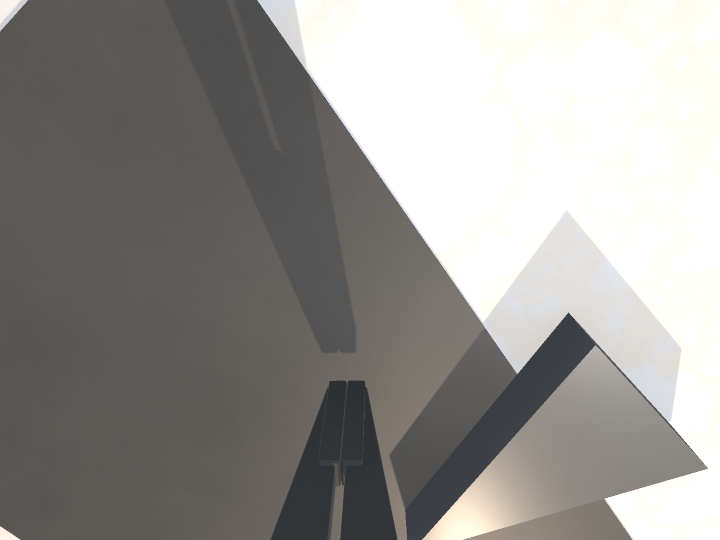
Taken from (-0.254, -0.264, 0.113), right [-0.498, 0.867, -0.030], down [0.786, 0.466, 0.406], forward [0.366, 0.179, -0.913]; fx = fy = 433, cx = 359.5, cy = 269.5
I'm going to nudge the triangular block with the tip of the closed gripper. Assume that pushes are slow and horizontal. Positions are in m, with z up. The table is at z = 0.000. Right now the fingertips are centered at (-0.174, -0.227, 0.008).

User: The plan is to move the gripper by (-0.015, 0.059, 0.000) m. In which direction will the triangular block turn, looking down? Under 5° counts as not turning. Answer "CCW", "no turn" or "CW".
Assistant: no turn
